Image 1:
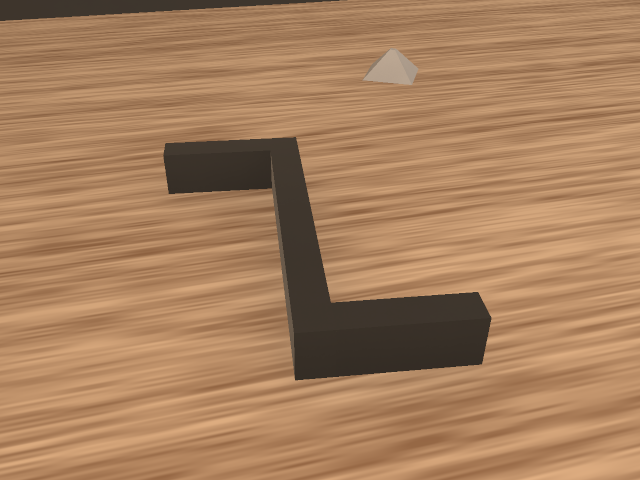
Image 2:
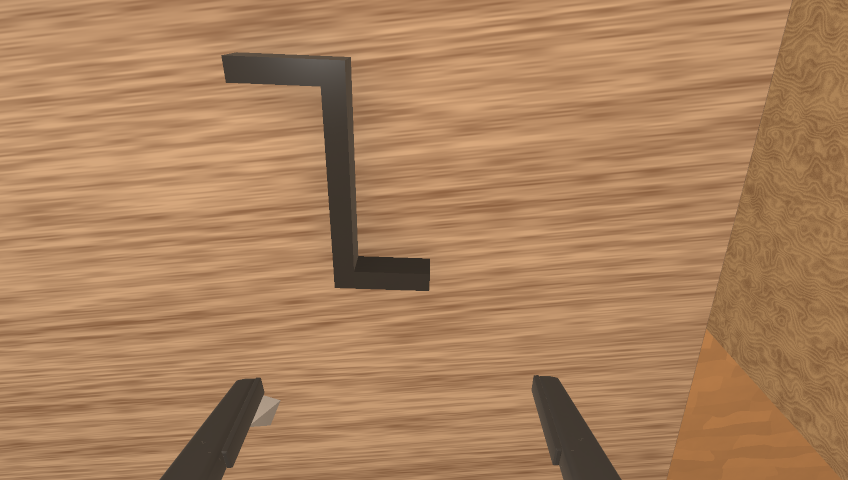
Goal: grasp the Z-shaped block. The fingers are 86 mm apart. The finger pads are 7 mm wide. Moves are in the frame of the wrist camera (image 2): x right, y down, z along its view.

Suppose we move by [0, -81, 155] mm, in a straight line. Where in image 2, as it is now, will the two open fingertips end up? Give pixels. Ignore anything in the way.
[349, 188] and [474, 187]

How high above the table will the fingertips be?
1 mm

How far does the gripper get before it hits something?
About 154 mm

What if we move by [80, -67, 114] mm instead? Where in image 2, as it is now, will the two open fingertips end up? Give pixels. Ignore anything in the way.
[472, 205] and [619, 203]

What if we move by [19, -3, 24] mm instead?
[336, 354] and [565, 352]

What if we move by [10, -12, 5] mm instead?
[298, 344] and [557, 342]

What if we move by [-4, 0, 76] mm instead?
[313, 332] and [485, 331]

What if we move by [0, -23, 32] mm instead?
[294, 299] and [511, 297]

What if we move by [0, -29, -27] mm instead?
[224, 308] and [558, 305]

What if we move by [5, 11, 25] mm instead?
[301, 392] and [529, 390]
